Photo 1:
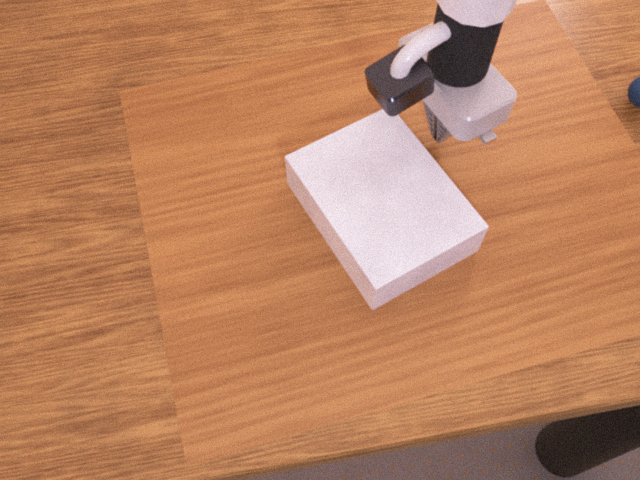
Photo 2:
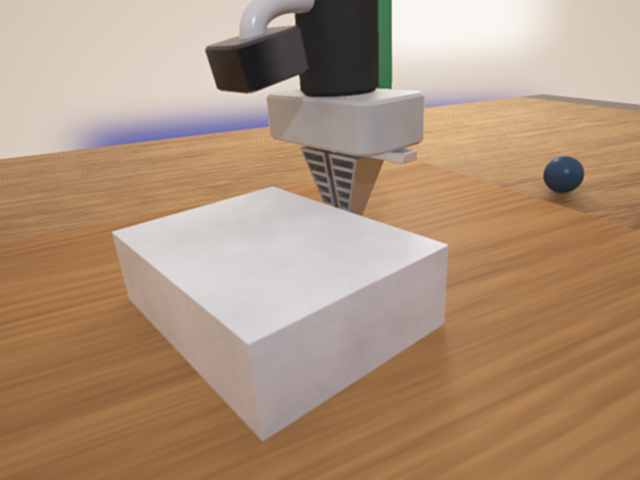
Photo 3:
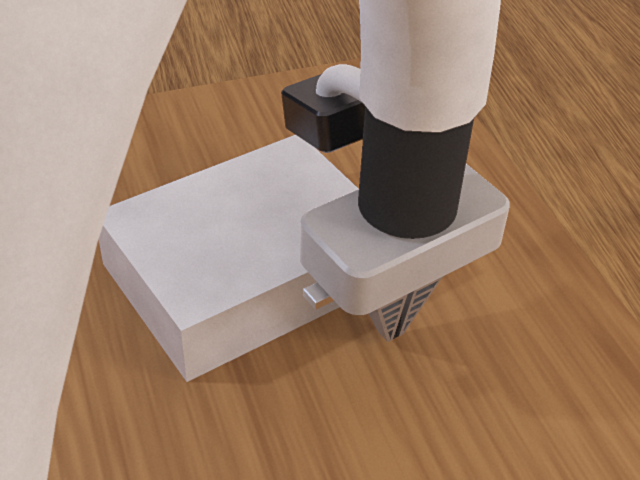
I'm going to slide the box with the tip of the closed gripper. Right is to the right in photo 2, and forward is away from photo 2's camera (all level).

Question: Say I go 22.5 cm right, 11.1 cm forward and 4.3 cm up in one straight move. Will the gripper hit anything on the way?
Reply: No
